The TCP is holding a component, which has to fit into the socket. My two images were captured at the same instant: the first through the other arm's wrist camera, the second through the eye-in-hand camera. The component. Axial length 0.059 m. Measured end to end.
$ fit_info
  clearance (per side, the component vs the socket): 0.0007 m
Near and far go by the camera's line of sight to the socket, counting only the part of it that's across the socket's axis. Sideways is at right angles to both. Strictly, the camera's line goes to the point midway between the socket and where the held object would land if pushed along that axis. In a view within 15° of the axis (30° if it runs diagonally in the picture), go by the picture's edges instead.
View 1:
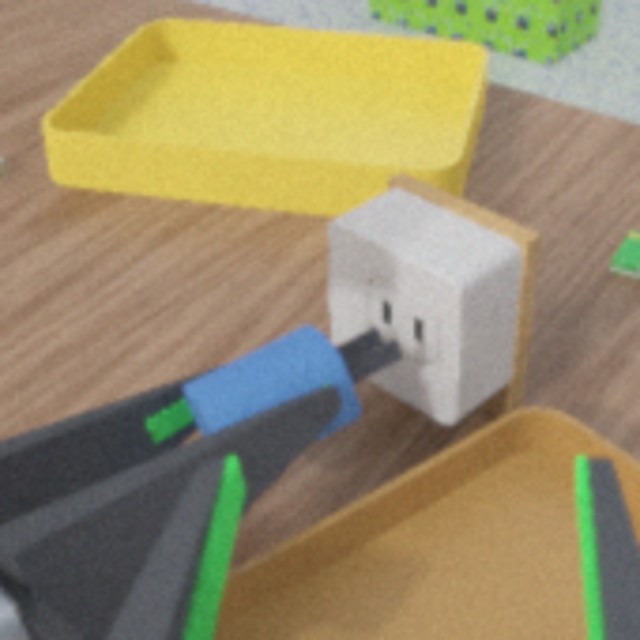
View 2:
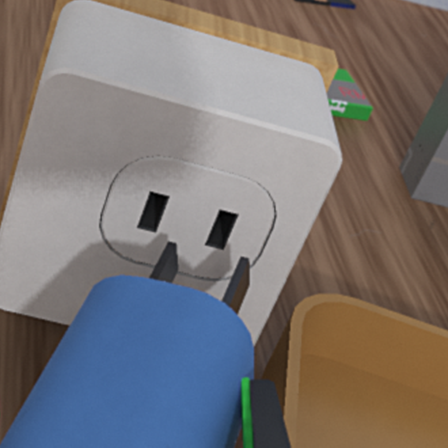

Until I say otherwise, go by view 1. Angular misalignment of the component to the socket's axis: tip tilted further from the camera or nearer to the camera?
nearer

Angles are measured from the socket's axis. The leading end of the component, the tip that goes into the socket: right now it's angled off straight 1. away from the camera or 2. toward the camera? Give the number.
2

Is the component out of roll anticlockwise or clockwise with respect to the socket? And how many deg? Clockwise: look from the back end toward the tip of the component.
anticlockwise, 19 deg

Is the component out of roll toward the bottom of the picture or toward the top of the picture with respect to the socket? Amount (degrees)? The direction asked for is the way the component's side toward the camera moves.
up, 19 deg

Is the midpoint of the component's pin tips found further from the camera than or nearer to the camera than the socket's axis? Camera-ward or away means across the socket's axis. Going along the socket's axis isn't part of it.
nearer

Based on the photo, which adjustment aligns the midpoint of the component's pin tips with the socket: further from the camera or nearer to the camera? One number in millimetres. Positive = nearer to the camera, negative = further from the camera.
-2.6
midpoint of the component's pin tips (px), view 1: (390, 341)
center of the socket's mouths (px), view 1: (402, 321)
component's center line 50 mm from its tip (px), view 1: (237, 420)
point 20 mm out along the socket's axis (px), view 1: (355, 351)
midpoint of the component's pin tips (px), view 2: (209, 261)
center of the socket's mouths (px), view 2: (187, 221)
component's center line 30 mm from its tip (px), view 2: (144, 401)
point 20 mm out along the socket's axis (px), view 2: (186, 297)
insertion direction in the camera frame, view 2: [0.00, -0.51, 0.86]
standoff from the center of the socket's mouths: 9.7 mm
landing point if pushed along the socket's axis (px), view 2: (208, 226)
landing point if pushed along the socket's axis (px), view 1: (412, 326)

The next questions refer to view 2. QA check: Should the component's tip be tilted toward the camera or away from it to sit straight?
The tip should be tilted 5° away from the camera.

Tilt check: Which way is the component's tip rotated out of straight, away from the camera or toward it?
The tip is rotated 5° toward the camera.
